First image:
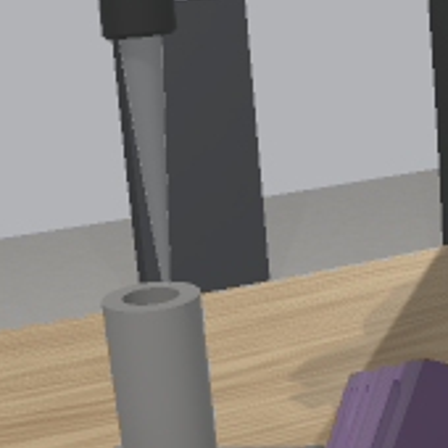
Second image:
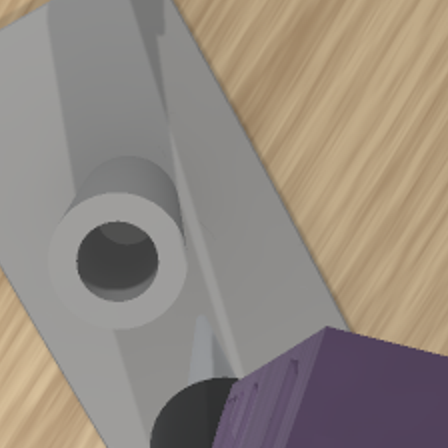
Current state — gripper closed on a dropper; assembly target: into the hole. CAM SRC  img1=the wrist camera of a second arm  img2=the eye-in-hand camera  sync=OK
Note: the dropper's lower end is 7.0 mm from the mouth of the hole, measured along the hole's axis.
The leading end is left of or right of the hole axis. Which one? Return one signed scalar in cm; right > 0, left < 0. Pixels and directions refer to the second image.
1.39
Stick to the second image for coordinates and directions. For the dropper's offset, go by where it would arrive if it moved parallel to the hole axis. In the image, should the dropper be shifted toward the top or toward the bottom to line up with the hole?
Toward the top
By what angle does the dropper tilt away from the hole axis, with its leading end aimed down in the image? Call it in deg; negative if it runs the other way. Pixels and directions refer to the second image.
0
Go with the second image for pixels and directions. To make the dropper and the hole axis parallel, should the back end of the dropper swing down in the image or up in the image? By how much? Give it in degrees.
0°
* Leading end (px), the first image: (166, 284)
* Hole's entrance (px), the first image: (150, 296)
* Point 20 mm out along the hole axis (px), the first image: (141, 212)
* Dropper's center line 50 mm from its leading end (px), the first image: (141, 51)
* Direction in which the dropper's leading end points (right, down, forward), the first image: [0.09, 0.98, 0.16]
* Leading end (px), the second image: (201, 320)
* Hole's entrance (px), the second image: (117, 261)
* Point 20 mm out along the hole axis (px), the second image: (112, 288)
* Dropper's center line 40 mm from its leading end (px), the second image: (215, 402)
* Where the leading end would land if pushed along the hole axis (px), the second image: (200, 309)
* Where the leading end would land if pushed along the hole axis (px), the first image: (170, 314)
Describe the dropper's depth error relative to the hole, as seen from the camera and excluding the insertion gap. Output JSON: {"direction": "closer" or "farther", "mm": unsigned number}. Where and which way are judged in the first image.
{"direction": "closer", "mm": 15.6}
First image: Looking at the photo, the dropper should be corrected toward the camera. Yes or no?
No
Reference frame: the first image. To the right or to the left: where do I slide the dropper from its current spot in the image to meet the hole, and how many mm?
To the left, 3.8 mm
